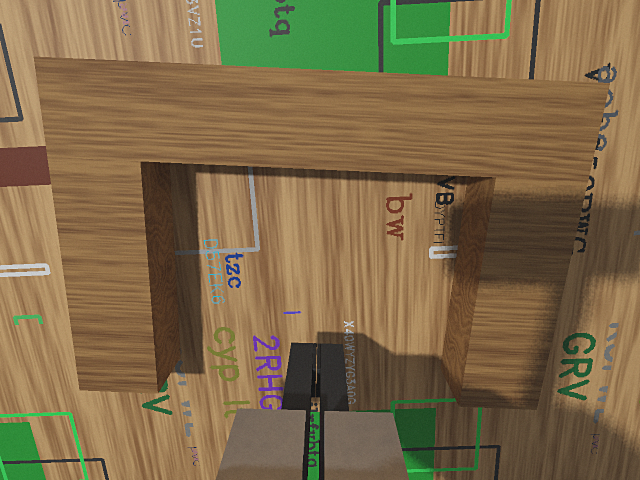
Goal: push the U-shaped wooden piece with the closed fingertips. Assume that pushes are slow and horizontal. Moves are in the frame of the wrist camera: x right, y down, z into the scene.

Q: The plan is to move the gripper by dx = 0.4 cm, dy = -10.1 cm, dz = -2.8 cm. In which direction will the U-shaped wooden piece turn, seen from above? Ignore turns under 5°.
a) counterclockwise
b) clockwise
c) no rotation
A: c

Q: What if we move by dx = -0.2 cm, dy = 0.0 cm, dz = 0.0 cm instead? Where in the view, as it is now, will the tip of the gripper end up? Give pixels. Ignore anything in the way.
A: (311, 356)

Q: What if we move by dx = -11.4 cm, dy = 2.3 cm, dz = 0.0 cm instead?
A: (6, 417)

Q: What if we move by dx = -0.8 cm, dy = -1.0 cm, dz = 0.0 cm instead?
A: (295, 328)
